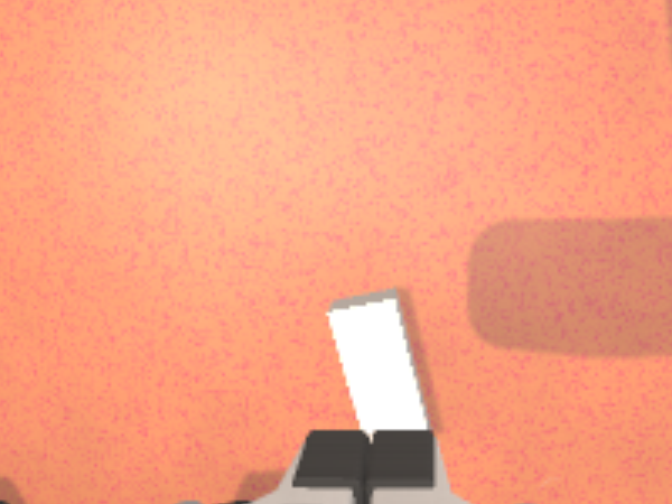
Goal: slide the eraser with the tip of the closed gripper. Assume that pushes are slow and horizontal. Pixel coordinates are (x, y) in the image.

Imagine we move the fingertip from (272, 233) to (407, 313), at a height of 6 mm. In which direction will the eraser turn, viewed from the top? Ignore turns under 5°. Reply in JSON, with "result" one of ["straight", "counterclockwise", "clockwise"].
{"result": "clockwise"}
